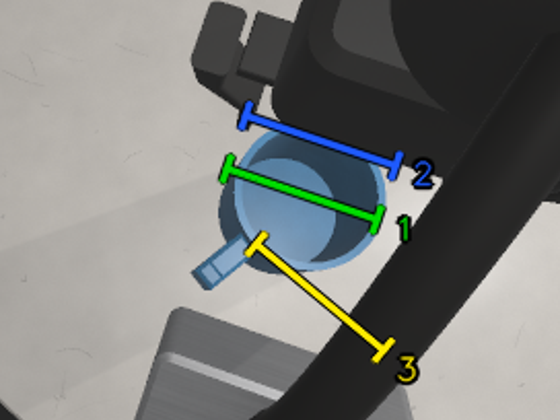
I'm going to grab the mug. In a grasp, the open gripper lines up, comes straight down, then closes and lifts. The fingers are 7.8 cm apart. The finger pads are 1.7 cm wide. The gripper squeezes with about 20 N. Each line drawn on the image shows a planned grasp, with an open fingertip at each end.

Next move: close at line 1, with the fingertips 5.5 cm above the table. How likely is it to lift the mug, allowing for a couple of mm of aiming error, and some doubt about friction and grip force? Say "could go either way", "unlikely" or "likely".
likely
